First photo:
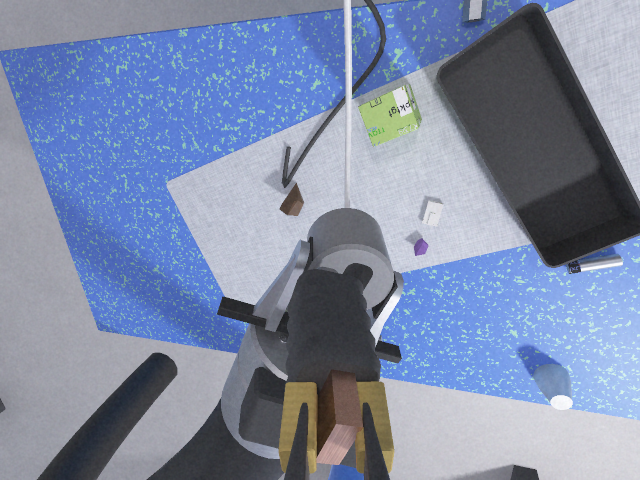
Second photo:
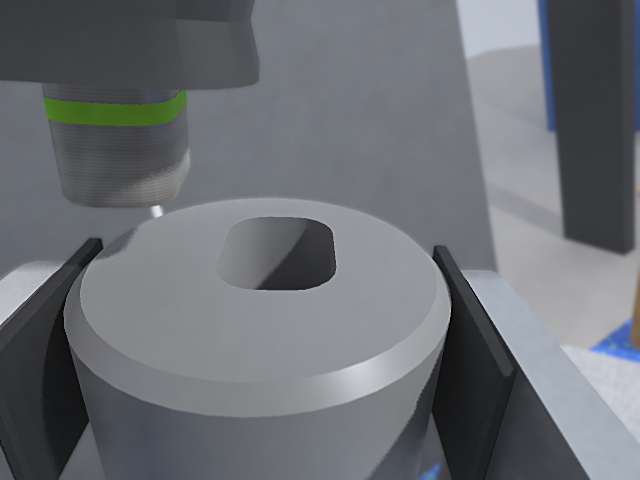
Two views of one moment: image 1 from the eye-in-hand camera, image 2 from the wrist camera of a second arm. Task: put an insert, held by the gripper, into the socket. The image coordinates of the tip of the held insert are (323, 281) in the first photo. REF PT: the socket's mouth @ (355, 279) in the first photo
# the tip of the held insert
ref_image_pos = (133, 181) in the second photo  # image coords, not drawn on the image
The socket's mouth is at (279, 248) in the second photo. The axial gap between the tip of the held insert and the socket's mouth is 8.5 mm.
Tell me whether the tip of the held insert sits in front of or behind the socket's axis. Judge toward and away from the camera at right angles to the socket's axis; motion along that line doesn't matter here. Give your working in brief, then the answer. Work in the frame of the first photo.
The first photo: tip at (323, 281), socket at (355, 279)
The second photo: tip at (133, 181), socket at (279, 248)
Let g be the gap along the axis, d the offset away from the first photo's camera, and s the offset to the right in the first photo
s ≈ -15.0 mm
In the first photo it looks -1.2 mm out along the axis: 0.63 g + 0.77 d + 0.05 s = -1.2
In the second photo it looks 7.8 mm out along the axis: 0.88 g - 0.43 d + 0.19 s = 7.8
Solving: g = 8.4 mm, d = -7.5 mm
Answer: in front
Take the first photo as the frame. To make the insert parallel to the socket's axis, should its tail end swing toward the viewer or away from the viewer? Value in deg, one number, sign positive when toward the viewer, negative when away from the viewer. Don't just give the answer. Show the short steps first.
Tip at (323, 281)
50 mm back along its center line: (331, 374)
If it were straight, that would be at (325, 374)
The difference has a component of 0.6 px away from the viewer
At about 1.88 px/mm, that's 0.6 / 1.88 = 0.3 mm
Its tail end leans asin(0.3 / 50) = 0° that way
Answer: 0
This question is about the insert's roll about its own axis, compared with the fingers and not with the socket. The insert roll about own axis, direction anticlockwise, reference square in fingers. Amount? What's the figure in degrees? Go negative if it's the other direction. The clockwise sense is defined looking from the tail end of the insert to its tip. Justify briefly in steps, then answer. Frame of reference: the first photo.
Across its tip, its midline runs from (311, 278) to (334, 283)
Square in the fingers, that would run from (311, 281) to (335, 280)
So it's rolled about 19° clockwise
Answer: -19
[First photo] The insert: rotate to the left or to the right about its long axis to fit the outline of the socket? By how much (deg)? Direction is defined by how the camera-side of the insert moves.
5 degrees right
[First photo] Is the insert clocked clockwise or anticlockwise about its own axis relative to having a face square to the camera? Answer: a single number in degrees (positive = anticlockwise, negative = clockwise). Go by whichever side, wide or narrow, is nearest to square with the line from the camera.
-21
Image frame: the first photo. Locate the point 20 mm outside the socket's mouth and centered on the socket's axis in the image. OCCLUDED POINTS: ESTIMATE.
(359, 308)
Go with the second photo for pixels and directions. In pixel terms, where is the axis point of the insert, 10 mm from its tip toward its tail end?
(122, 91)
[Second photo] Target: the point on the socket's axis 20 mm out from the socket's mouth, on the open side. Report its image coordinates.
(278, 81)
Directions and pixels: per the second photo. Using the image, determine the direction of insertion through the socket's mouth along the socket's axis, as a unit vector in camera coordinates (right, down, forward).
[-0.04, 0.89, 0.45]
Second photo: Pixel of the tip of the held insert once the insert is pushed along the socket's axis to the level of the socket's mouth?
(143, 246)
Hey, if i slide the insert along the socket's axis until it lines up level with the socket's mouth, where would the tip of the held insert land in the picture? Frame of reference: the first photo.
(322, 269)
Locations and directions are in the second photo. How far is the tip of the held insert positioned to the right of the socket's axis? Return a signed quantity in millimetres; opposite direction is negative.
-16.4
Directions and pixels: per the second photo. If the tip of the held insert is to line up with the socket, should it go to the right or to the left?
right
